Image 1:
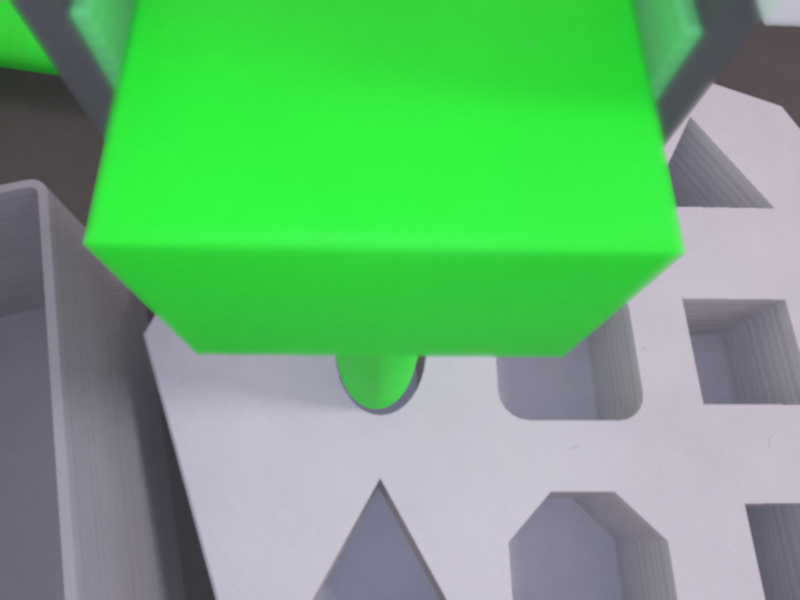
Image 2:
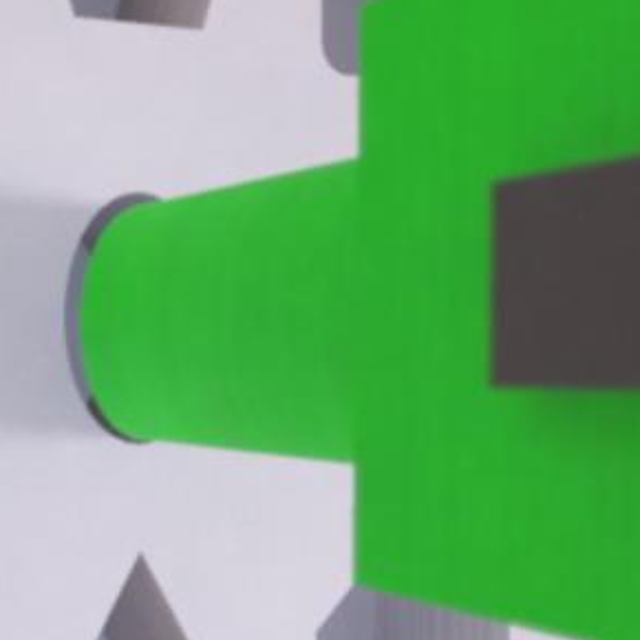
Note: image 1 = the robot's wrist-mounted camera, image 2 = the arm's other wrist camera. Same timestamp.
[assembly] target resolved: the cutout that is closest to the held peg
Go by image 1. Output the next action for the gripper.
Shift the held peg 1.4 mm right. Then push it straight in.
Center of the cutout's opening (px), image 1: [380, 346]
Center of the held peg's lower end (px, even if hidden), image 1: [376, 346]
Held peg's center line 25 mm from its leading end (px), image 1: [377, 320]
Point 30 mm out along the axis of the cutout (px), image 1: [382, 315]
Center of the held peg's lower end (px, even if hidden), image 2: [142, 323]
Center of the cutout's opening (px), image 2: [140, 318]
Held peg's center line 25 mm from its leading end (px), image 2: [224, 319]
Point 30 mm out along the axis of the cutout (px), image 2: [238, 311]
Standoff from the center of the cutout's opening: 3.5 mm
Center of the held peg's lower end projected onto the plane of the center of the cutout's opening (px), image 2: [132, 324]
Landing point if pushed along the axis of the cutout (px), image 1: [376, 349]

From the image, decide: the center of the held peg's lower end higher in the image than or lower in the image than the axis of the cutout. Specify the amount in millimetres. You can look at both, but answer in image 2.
0.8 mm lower
